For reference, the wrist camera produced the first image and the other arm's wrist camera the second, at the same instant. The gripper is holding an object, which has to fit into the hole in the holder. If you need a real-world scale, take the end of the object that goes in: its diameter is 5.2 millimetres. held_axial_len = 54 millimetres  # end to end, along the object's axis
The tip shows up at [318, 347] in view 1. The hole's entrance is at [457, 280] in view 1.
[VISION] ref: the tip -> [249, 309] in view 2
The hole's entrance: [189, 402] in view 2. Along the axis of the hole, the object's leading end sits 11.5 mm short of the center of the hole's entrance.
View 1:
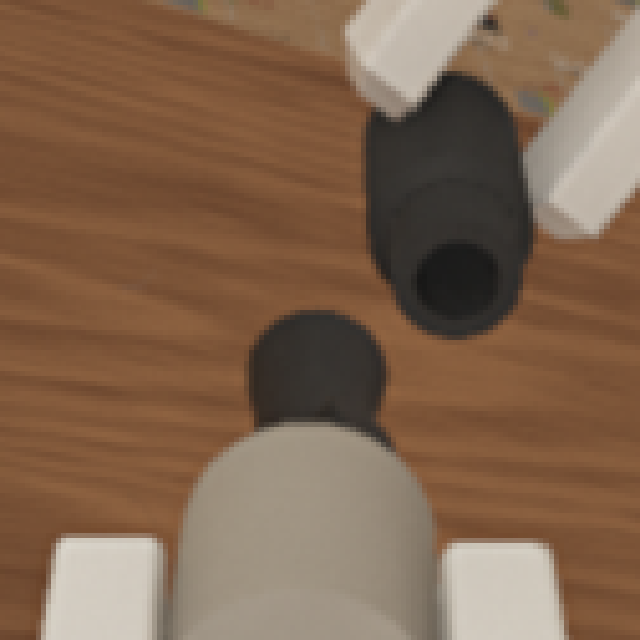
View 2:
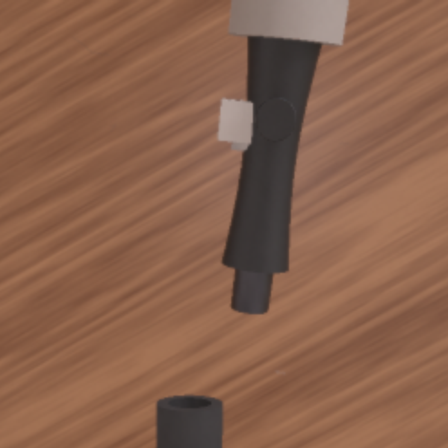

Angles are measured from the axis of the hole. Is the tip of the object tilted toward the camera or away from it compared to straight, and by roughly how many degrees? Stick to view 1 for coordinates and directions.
Away from the camera, 7.1°
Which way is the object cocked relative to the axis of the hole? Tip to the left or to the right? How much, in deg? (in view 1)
0.8 deg right
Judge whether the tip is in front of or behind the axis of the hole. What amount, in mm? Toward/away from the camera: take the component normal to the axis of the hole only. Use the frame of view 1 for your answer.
1.4 mm in front
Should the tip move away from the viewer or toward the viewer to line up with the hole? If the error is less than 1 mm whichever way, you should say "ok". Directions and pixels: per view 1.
Away
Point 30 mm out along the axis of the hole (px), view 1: [484, 491]
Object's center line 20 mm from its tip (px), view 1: [312, 458]
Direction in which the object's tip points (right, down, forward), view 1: [0.06, -0.41, 0.91]
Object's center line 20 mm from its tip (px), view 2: [270, 150]
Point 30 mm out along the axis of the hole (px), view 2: [191, 162]
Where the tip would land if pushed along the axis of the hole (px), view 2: [246, 393]
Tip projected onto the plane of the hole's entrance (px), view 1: [316, 273]
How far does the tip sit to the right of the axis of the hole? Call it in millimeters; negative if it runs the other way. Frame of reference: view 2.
7.8
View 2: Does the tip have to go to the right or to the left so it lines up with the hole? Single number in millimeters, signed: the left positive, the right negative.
7.8
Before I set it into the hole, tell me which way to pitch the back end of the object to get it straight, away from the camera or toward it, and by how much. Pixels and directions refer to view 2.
Away from the camera by 4.4°
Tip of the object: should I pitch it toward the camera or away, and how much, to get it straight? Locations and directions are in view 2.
Toward, 4.4°
